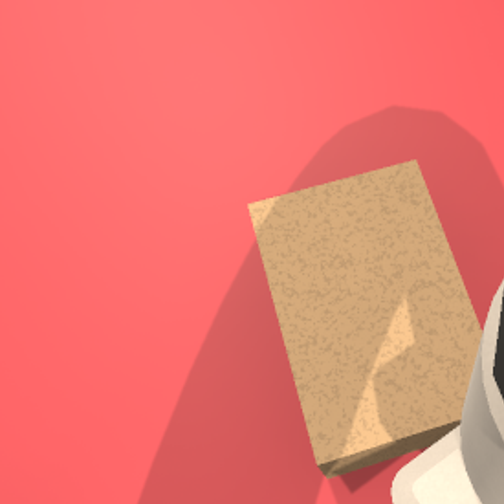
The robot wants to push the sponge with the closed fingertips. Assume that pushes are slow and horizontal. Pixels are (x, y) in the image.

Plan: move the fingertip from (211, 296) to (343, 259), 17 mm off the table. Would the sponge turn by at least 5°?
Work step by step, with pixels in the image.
In the image, it goes mostly right.
The center of mass is at (373, 313).
The push's line passes above the center of mass.
Pushing right, above the center of mass, turns it clockwise.
Answer: Yes.
